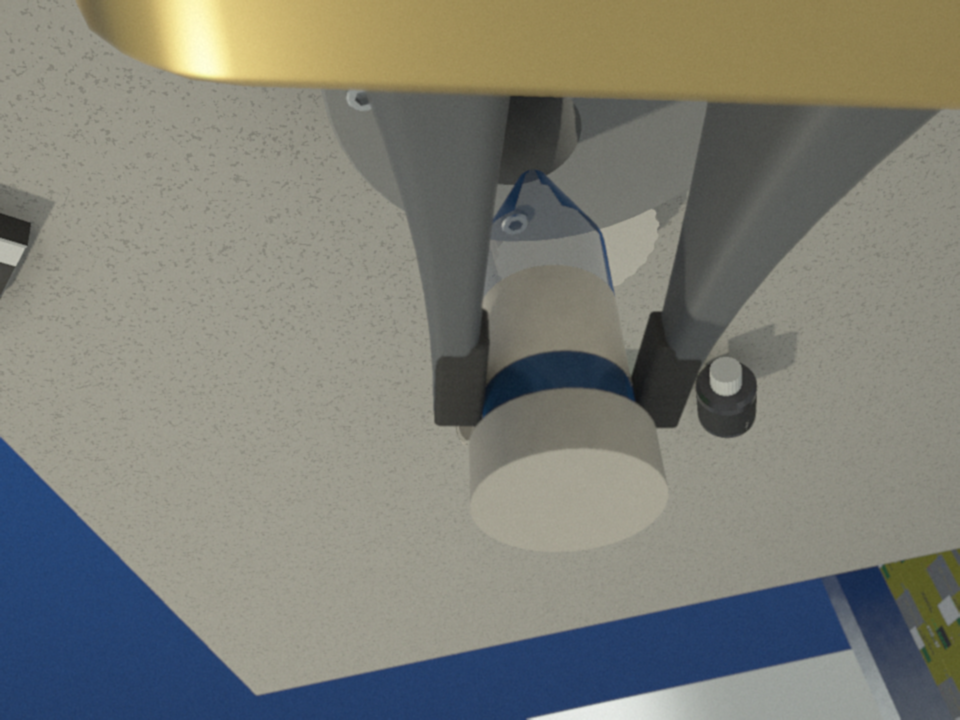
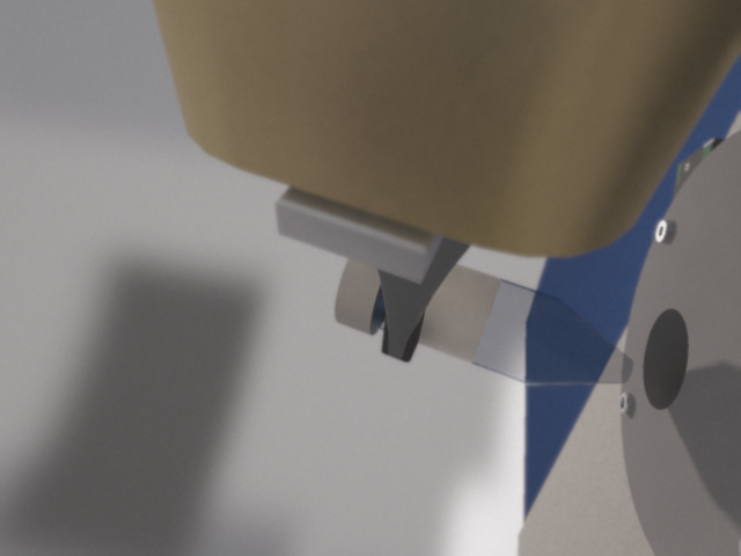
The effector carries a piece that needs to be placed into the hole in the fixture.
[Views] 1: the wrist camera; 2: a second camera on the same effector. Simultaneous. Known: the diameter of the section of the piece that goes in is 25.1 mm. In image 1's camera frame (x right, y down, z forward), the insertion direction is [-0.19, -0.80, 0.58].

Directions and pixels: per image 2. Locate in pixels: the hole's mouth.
(663, 358)
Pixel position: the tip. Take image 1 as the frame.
(532, 181)
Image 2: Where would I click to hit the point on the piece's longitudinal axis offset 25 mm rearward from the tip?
(534, 338)
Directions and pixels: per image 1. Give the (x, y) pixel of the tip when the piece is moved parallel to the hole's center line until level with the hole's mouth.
(525, 160)
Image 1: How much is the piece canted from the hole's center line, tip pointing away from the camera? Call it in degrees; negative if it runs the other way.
6.8
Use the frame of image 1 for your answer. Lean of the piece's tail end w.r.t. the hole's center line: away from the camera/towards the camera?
Towards
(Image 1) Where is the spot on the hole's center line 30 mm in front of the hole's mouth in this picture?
(555, 241)
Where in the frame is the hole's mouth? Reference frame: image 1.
(521, 138)
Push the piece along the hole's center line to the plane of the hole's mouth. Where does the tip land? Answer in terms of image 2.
(654, 376)
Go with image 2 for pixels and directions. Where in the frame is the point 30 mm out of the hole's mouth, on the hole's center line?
(542, 336)
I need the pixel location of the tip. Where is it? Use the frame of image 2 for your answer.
(628, 371)
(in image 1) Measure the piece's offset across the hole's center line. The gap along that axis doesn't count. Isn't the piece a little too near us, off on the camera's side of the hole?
No
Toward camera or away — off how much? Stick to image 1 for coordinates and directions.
6.4 mm away from the camera.
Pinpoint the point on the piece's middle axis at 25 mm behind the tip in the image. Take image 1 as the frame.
(541, 263)
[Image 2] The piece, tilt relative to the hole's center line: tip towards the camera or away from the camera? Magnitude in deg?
Towards, 2.5°
